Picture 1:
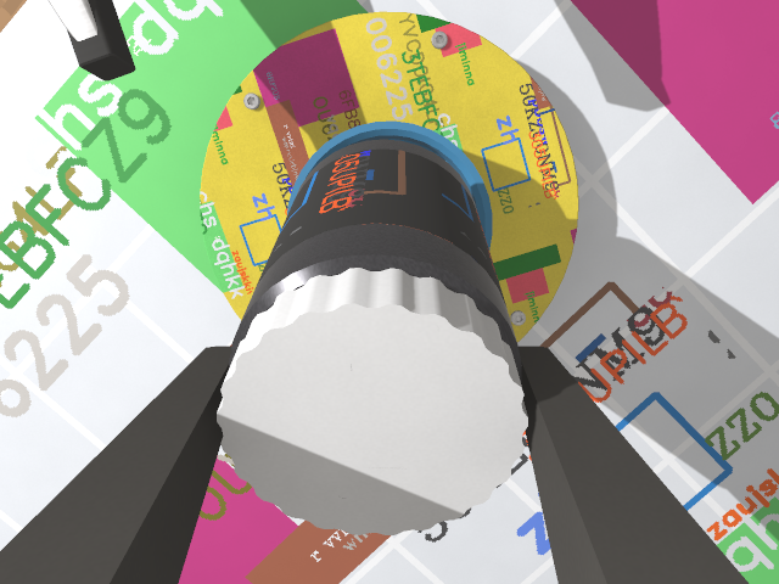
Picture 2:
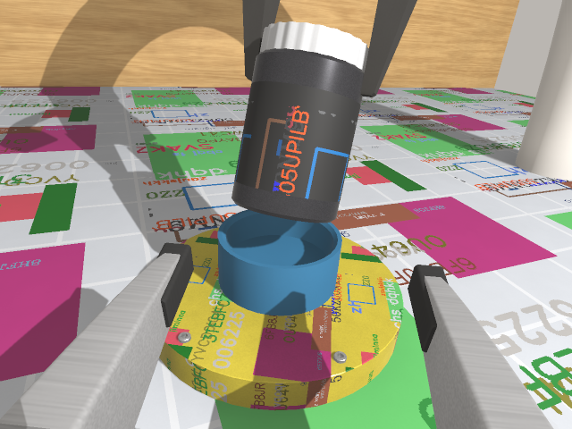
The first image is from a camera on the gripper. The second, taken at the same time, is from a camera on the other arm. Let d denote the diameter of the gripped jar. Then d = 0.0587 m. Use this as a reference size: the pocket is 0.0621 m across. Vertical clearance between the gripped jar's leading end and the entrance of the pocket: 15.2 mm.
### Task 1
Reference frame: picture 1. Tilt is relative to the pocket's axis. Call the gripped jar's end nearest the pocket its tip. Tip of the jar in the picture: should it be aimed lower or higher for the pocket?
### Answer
lower
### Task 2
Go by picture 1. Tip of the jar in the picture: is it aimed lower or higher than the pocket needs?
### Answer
higher
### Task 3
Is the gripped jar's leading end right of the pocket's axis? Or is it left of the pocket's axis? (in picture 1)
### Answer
Left
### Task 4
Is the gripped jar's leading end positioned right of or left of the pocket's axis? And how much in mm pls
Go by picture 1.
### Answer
1.2 mm left
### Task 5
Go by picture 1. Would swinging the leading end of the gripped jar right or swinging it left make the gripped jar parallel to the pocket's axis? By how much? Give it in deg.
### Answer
0°
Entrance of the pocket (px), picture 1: (389, 227)
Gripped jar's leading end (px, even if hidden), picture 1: (384, 229)
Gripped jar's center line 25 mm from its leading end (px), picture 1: (382, 265)
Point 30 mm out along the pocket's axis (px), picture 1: (387, 235)
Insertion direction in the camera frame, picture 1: [0.00, -0.17, 0.99]
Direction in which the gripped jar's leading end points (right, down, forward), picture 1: [0.00, -0.49, 0.87]
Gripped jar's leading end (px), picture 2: (283, 210)
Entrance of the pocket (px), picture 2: (280, 233)
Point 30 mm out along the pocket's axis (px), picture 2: (283, 185)
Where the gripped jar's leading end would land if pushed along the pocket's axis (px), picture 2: (281, 234)
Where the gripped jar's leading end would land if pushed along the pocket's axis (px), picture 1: (386, 225)
